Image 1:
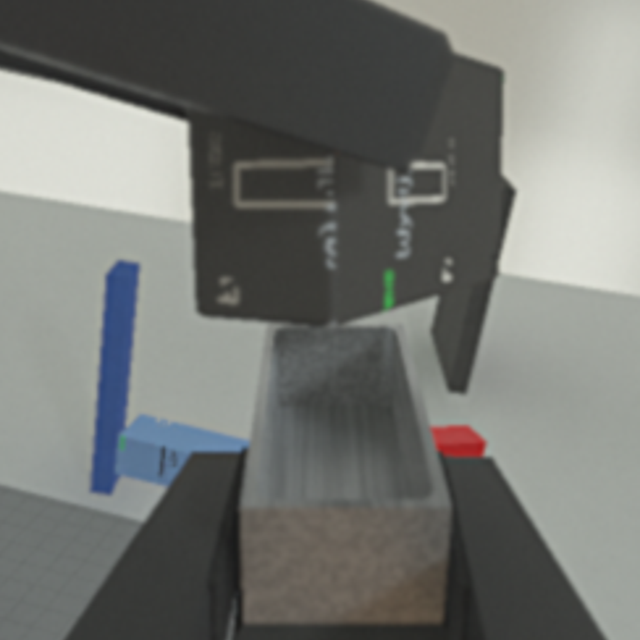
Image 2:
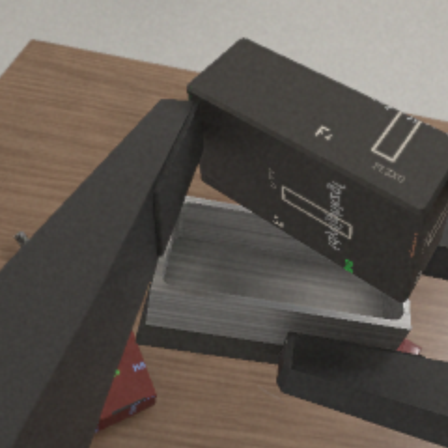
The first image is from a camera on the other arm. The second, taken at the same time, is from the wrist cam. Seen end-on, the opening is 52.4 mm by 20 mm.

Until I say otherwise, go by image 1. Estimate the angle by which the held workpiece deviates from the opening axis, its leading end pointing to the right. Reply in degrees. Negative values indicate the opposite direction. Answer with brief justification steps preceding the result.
Leading end at (370, 295)
10 mm back along its center line: (369, 216)
If it were straight, that would be at (372, 218)
The difference has a component of 2.6 px to the left
At about 8.05 px/mm, that's 2.6 / 8.05 = 0.3 mm
Its tail end leans asin(0.3 / 10) = 2° that way, so its leading end points to the right
Final answer: +2
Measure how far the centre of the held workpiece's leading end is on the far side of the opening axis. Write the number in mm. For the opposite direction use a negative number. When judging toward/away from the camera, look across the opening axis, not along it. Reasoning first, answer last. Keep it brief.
Image 1: leading end at (370, 295), opening at (339, 395)
Image 2: leading end at (317, 207), opening at (288, 259)
Let g be the gap along the axis, d the offset away from image 1's camera, and s the offset to the right in image 1
s ≈ 3.7 mm
In image 1 it looks 12.9 mm out along the axis: 0.9 g + 0.44 d - 0.01 s = 12.9
In image 2 it looks 1.6 mm across the axis (right is positive): -0.98 d - 0.21 s = 1.6
Solving: g = 15.6 mm, d = -2.4 mm
Final answer: -2.4
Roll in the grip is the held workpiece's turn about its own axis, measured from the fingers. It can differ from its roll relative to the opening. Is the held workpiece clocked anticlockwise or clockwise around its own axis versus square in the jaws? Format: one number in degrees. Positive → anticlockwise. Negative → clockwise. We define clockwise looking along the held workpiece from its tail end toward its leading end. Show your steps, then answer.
Across its leading end, its midline runs from (314, 292) to (430, 298)
Square in the fingers, that would run from (305, 296) to (434, 294)
So it's rolled about 31° clockwise
Final answer: -31
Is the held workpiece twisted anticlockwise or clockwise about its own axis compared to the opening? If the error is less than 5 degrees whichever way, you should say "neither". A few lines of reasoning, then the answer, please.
Across its leading end, its midline runs from (314, 292) to (430, 298)
Matched to the opening, that would run from (305, 296) to (434, 294)
So it's rolled about 31° clockwise
Final answer: Clockwise
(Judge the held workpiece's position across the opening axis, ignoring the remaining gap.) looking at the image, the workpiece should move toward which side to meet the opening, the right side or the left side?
the left side
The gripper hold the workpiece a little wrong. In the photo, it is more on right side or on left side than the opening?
Right side
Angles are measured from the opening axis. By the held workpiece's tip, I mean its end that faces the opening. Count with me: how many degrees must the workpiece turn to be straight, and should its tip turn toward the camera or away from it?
12 degrees, away from the camera.
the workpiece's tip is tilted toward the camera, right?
yes
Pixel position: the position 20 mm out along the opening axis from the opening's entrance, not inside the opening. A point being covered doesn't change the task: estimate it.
(342, 255)
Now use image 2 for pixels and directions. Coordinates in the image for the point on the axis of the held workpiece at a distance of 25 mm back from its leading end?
(320, 129)
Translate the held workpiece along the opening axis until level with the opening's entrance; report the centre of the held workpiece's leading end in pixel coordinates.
(301, 246)
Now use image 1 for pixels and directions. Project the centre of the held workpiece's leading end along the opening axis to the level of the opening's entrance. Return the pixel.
(366, 404)
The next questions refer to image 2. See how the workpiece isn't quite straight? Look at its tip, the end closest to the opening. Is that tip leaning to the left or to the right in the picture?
Right
